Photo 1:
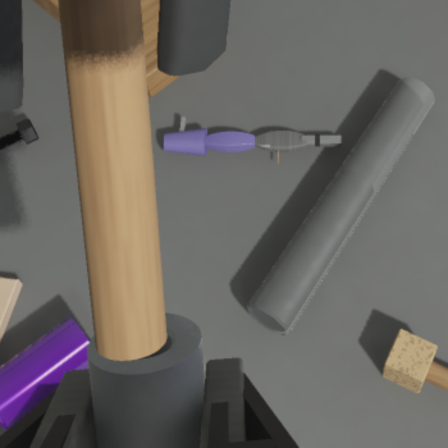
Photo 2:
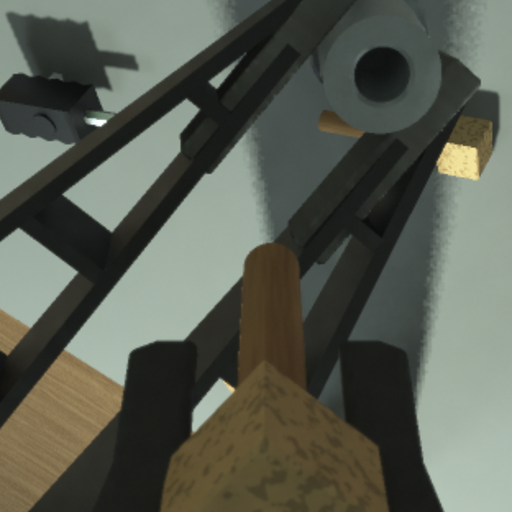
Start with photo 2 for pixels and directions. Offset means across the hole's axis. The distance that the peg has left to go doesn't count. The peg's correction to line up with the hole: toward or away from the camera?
Toward

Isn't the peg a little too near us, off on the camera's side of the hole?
No

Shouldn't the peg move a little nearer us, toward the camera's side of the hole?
Yes

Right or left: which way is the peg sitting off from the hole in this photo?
left

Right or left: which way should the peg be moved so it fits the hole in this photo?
right

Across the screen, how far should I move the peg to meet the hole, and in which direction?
18.2 mm to the right
